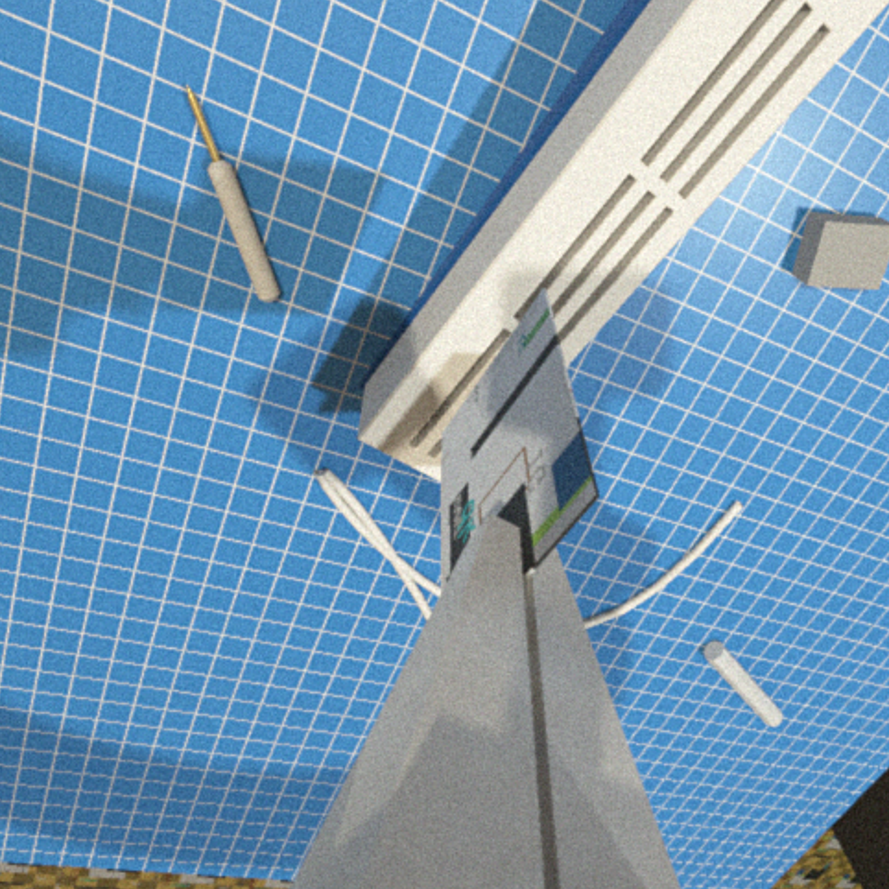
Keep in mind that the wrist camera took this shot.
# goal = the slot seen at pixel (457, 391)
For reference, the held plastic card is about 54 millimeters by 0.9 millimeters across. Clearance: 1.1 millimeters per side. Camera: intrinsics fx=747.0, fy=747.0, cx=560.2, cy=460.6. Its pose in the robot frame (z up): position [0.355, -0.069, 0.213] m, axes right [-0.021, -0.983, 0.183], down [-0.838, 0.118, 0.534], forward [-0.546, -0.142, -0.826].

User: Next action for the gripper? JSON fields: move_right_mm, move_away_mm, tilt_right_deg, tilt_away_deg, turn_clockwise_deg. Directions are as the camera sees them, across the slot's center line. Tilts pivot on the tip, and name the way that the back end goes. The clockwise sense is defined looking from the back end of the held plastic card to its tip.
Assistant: {"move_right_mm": -10.6, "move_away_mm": 29.7, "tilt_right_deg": 0, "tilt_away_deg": 0, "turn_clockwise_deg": 4}
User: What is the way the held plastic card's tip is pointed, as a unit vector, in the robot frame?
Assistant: [0.07, -0.06, -1.00]
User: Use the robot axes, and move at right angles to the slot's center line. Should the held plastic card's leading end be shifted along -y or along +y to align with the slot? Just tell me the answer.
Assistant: +y
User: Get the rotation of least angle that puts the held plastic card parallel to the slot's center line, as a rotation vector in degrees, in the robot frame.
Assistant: [0, 0, 0]
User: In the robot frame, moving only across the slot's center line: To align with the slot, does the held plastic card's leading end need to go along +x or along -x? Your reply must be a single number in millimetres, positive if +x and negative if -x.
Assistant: -29.2
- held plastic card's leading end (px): (490, 365)
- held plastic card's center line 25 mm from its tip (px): (495, 414)
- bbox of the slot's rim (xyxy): [408, 328, 511, 449]
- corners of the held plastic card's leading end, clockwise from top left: (540, 291), (543, 293), (446, 431), (443, 430)
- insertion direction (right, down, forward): [-0.12, -0.60, 0.79]
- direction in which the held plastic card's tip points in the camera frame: [-0.12, -0.60, 0.79]
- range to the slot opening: 25.7 cm
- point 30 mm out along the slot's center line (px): (459, 443)
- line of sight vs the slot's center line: 32°
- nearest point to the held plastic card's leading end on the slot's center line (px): (459, 452)
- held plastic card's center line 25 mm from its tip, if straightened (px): (495, 414)
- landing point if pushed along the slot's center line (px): (485, 310)
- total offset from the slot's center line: 31.5 mm
